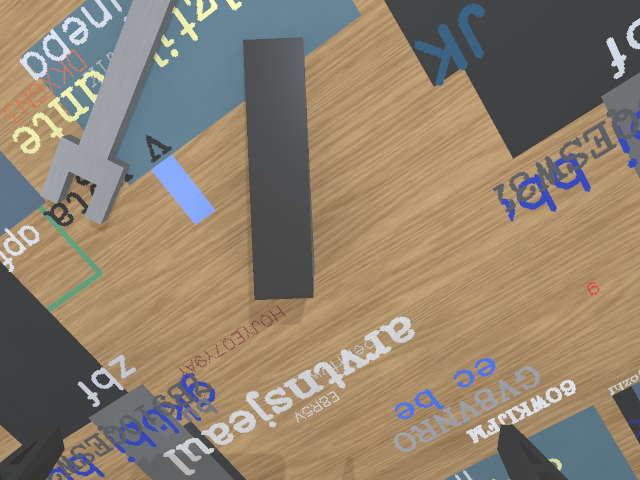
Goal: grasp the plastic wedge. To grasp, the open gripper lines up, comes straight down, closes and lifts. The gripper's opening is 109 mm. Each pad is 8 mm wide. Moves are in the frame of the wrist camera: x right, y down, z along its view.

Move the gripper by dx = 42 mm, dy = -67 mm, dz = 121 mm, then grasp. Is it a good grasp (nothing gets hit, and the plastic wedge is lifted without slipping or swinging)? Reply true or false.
false

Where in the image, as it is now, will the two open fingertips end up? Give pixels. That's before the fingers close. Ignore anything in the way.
[275, 204] and [494, 203]

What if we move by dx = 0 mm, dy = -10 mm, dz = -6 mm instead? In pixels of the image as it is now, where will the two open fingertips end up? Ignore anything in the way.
[48, 405] and [508, 405]

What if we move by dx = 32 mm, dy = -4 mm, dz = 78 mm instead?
[240, 350] and [506, 349]

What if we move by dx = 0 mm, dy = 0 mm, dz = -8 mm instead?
[44, 450] and [510, 449]

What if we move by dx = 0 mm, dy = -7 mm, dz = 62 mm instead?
[149, 351] and [438, 351]

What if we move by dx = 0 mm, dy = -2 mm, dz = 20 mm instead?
[98, 402] and [473, 402]
